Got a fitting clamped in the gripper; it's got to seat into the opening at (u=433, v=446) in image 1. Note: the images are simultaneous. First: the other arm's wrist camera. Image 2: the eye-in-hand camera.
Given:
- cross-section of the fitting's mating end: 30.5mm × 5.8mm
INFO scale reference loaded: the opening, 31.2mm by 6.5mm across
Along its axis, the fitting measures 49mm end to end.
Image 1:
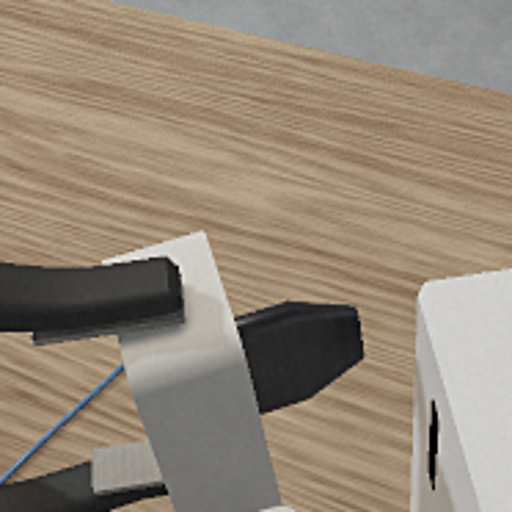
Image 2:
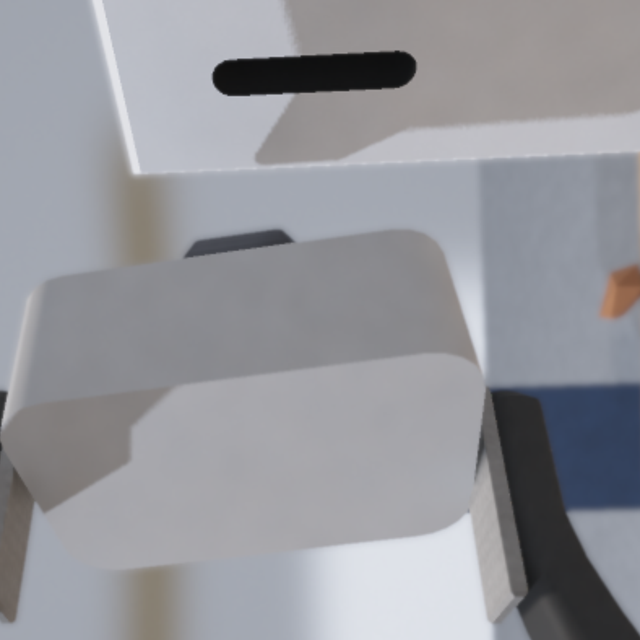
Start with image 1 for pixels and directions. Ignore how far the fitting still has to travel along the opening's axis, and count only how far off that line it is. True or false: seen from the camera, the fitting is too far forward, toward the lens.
False
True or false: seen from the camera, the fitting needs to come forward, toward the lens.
True
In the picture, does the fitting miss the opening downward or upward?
It misses upward in the picture.
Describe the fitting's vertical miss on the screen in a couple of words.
Too far up
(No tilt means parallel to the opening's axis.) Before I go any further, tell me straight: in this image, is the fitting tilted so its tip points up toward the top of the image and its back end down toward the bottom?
Yes
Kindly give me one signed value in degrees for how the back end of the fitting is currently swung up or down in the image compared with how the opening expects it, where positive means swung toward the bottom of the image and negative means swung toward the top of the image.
+9°
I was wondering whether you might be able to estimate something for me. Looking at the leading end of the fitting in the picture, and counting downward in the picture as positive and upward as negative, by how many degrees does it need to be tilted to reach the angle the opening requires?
+9°
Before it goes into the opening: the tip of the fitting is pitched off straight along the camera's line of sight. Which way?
Away from the lens
